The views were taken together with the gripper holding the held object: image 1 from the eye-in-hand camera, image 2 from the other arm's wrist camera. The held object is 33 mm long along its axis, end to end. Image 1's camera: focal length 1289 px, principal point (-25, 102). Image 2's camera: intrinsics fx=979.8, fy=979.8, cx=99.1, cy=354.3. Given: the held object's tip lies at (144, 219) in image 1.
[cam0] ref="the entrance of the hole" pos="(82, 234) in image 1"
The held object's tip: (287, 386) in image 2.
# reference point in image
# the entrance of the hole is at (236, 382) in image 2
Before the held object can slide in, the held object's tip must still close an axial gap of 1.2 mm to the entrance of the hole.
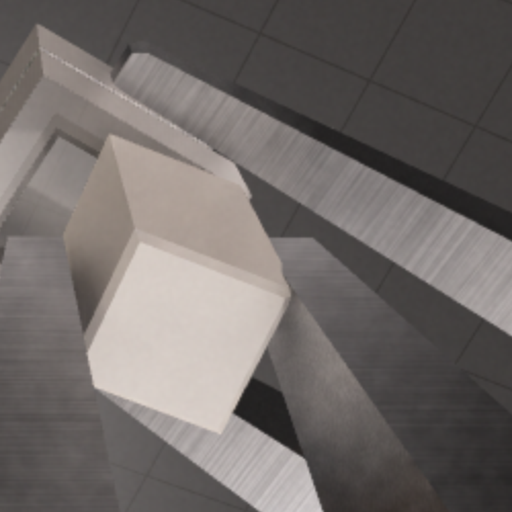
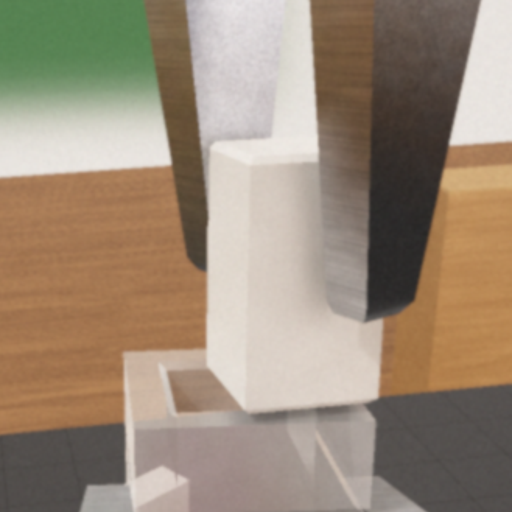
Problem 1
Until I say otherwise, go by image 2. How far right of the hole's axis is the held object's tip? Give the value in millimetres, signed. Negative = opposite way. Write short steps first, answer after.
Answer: Leading end at (287, 386), hole at (236, 382)
Gap along the axis ≈ 1.2 mm
Pushed straight in, it lands at (287, 394)
Its miss has a component of 51.0 px right
Scale that way ≈ 7.12 px/mm
Offset = 51.0 / 7.12 = 7.2 mm
Answer: +7.2

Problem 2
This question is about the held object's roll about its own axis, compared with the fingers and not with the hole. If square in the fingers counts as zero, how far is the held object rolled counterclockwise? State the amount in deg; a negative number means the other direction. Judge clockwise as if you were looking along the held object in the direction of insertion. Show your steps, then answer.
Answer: Across its leading end, its midline runs from (230, 391) to (343, 381)
Square in the fingers, that would run from (241, 399) to (331, 374)
So it's rolled about 22° clockwise
Answer: -22

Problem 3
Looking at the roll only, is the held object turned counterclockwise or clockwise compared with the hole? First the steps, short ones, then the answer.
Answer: Across its leading end, its midline runs from (230, 391) to (343, 381)
Matched to the hole, that would run from (229, 388) to (346, 384)
So it's rolled about 9° counterclockwise
Answer: Counterclockwise

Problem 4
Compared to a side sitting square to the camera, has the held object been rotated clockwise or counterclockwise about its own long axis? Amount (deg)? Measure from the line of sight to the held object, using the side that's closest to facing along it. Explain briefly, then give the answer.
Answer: Across its leading end, its midline runs from (230, 391) to (343, 381)
Square to the camera, that would run from (228, 384) to (348, 389)
So it's rolled about 21° counterclockwise
Answer: 21 deg counterclockwise

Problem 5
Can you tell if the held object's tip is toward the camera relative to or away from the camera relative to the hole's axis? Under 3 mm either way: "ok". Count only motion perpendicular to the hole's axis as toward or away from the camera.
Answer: Toward

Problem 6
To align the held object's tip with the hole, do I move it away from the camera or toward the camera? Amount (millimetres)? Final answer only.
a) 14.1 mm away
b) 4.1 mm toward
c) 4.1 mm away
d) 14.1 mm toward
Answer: c
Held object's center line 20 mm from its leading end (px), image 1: (164, 284)
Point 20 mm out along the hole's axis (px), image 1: (94, 300)
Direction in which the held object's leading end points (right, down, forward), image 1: [0.02, -0.28, 0.96]
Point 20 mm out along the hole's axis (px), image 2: (239, 247)
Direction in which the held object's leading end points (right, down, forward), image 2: [0.03, 0.95, 0.32]
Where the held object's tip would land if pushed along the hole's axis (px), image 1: (143, 215)

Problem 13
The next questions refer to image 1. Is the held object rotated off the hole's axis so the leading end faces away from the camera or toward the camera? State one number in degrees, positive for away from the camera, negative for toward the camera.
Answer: 0
